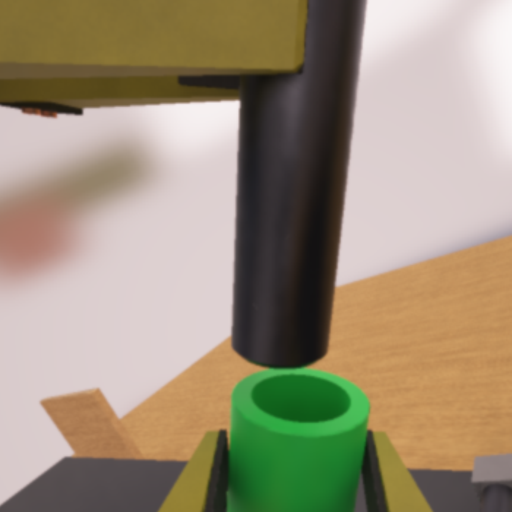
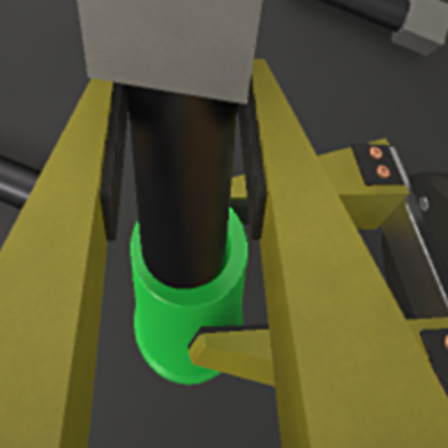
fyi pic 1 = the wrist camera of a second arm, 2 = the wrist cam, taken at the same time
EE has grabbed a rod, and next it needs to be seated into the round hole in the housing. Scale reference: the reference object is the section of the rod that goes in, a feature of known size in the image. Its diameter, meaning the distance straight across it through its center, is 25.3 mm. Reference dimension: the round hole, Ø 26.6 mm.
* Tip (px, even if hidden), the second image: (183, 247)
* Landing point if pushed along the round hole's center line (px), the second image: (183, 265)
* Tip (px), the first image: (279, 352)
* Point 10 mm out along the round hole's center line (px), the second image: (189, 226)
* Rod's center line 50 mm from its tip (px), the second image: (183, 140)
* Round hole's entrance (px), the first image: (301, 396)
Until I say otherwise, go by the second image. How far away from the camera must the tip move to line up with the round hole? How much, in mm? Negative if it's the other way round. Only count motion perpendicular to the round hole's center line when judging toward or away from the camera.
+7
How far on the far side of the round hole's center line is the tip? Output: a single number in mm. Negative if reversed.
-7
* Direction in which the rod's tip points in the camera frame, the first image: [-0.08, 0.93, 0.35]
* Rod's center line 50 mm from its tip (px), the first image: (294, 146)
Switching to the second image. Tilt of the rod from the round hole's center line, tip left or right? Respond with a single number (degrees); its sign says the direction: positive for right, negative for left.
0
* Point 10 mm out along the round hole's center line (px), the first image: (304, 361)
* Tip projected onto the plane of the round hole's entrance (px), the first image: (276, 390)
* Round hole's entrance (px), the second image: (189, 243)
